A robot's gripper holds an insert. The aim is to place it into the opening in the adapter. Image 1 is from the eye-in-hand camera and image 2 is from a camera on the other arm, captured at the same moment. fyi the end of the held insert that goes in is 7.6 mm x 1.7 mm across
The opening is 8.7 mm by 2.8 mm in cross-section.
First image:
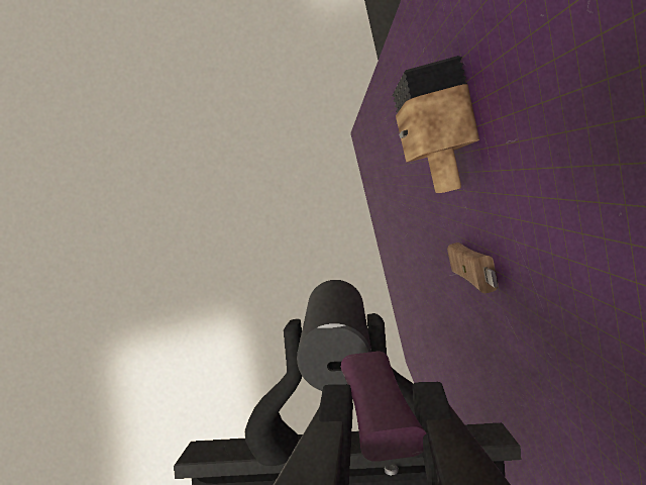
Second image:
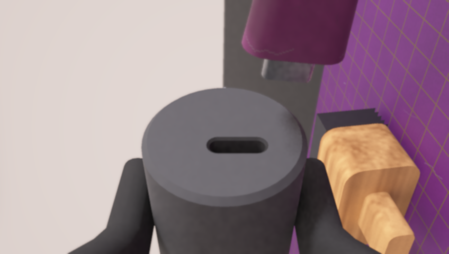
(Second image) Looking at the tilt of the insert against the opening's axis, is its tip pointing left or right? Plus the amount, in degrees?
left, 6.3°
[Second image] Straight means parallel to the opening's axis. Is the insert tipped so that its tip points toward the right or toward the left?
Its tip points toward the left.
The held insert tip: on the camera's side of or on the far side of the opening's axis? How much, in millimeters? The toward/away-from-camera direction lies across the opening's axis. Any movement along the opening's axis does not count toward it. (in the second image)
far side, 8 mm
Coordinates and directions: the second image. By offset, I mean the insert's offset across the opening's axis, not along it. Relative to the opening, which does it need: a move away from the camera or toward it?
toward
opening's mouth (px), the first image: (340, 365)
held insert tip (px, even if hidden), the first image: (362, 355)
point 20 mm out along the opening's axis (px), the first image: (341, 399)
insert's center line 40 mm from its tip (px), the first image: (391, 436)
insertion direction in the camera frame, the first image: [0.03, -0.21, 0.98]
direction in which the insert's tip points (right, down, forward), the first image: [-0.08, -0.19, 0.98]
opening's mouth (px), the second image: (237, 145)
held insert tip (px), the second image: (285, 78)
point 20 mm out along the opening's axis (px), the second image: (240, 30)
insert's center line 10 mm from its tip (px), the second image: (300, 19)
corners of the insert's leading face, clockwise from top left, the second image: (261, 72), (308, 76), (310, 83), (261, 79)
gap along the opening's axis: 7 mm
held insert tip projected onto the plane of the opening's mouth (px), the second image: (281, 114)
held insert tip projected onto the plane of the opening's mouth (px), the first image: (360, 345)
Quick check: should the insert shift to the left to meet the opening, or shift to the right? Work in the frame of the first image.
It should shift to the left.
